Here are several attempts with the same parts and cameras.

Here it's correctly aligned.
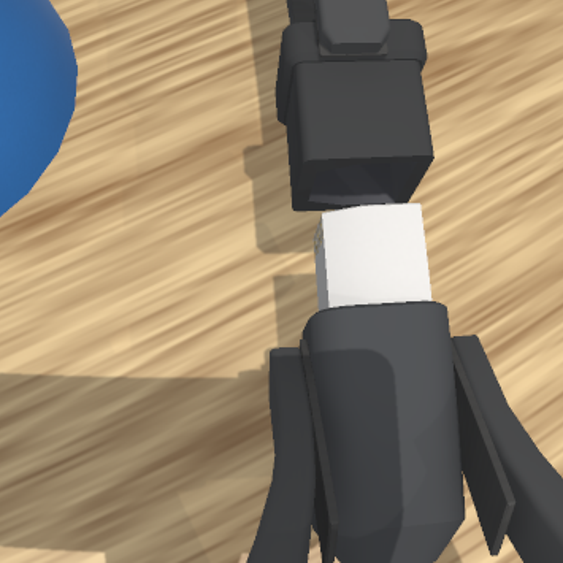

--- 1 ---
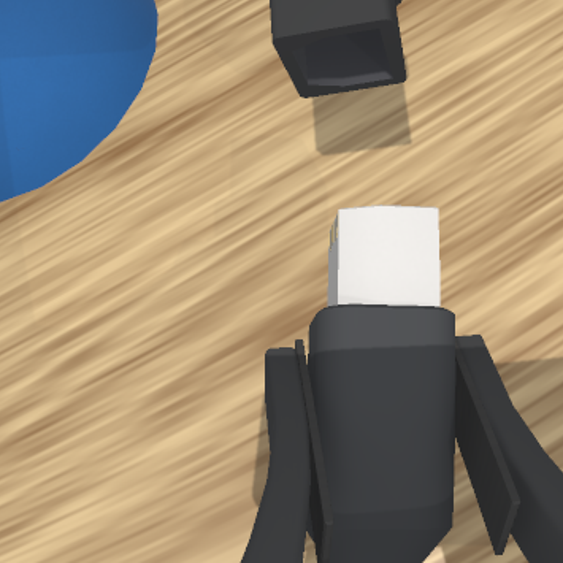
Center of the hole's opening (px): [343, 61]

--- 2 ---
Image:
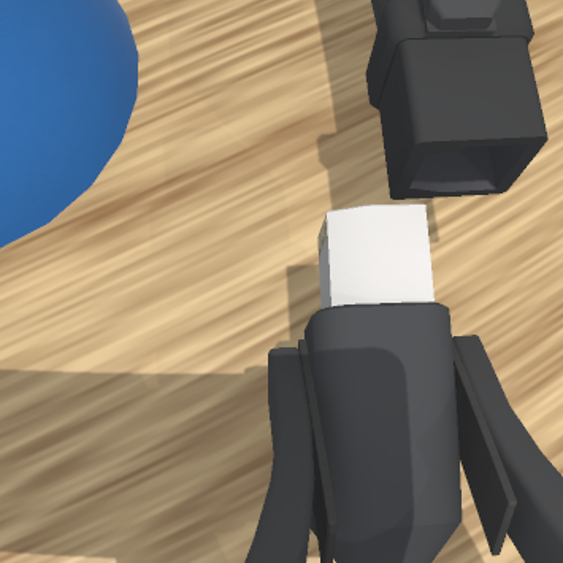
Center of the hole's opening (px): [465, 170]

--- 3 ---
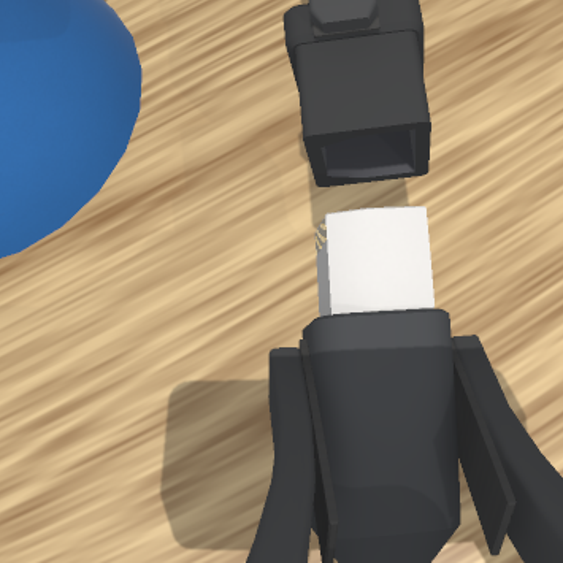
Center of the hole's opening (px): [370, 157]

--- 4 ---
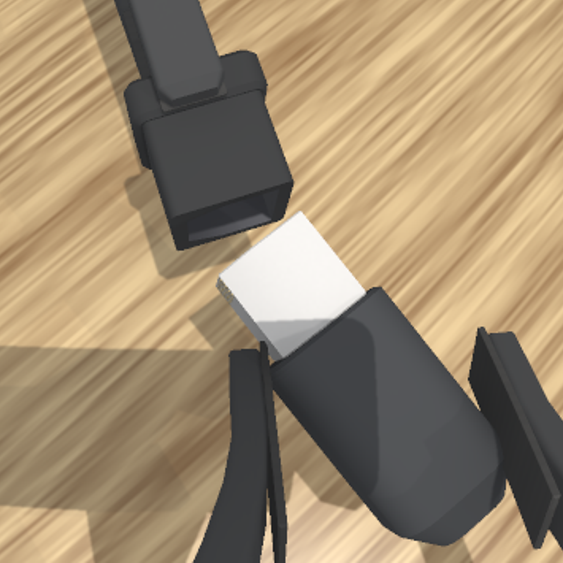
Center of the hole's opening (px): [231, 218]

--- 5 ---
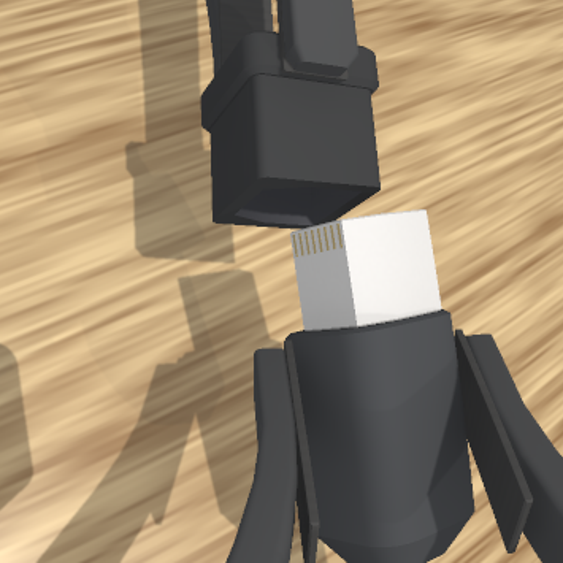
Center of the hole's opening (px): [293, 206]

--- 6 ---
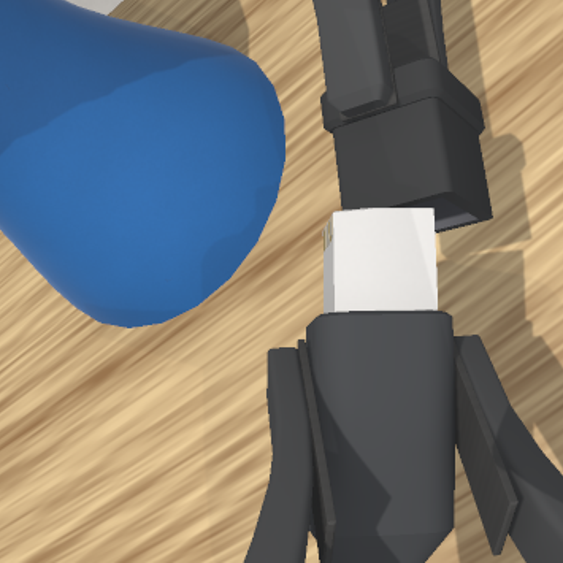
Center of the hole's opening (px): [421, 219]
